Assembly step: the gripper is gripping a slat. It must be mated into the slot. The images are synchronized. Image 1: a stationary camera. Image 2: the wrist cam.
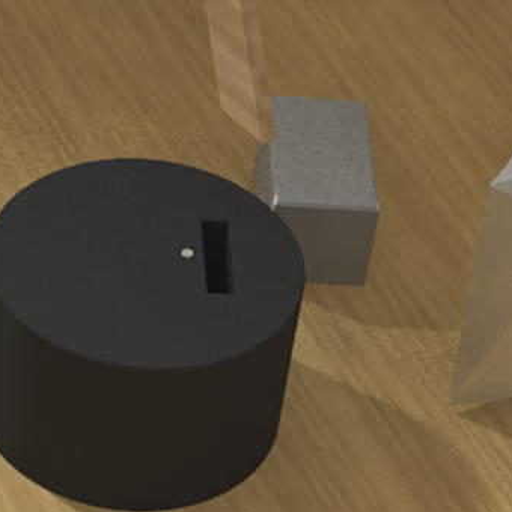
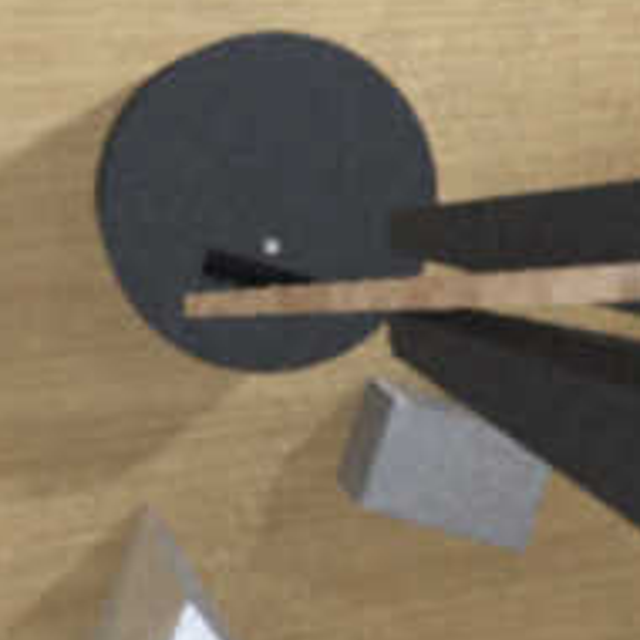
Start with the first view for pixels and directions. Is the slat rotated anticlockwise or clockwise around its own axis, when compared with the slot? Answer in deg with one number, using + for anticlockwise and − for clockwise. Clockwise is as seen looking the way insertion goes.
19.1

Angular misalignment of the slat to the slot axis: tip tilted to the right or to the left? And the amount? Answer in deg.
16.0° right

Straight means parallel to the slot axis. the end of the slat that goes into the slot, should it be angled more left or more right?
left

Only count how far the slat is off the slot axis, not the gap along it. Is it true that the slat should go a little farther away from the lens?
Yes

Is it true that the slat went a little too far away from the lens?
No

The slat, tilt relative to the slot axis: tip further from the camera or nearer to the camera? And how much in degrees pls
12.1° nearer

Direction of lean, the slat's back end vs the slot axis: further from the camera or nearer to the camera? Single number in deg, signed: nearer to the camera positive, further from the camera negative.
-12.1

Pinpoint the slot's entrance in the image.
[218, 255]

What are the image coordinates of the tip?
[248, 124]

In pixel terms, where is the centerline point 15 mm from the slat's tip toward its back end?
[236, 42]

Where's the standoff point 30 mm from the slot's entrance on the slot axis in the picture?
[238, 124]

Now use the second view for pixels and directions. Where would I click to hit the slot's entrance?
[260, 279]

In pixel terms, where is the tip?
[244, 301]

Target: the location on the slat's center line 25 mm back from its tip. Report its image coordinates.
[335, 296]

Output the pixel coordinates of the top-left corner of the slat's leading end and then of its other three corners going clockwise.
[183, 295], [299, 286], [301, 306], [184, 316]

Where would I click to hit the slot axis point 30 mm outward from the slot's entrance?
[292, 307]

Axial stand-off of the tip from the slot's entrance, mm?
36 mm

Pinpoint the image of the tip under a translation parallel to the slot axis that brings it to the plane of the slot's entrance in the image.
[212, 267]

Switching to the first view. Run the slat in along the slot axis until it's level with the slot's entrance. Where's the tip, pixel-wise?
[223, 286]
